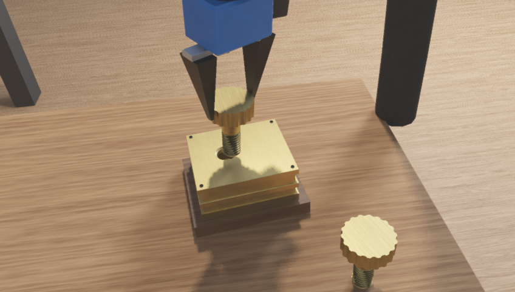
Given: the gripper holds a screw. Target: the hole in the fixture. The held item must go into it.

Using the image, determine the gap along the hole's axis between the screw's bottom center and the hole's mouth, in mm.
10.2 mm

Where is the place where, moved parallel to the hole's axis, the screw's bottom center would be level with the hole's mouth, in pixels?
(232, 158)

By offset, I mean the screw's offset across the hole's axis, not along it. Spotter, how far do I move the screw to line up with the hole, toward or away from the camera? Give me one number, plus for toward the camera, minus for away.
-11.0 mm

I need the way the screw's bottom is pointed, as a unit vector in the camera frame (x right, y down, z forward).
[-0.02, 0.76, 0.64]

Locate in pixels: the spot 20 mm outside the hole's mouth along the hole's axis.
(224, 138)

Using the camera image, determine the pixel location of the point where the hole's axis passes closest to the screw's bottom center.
(225, 145)

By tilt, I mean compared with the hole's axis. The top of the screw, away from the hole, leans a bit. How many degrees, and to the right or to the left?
4° to the right

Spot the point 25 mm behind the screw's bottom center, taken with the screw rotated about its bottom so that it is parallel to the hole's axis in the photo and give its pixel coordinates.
(229, 132)

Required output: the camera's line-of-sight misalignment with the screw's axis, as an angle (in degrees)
49°

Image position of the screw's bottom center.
(231, 151)

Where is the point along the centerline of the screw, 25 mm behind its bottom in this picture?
(231, 133)

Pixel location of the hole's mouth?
(226, 152)

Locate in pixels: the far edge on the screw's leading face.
(231, 145)
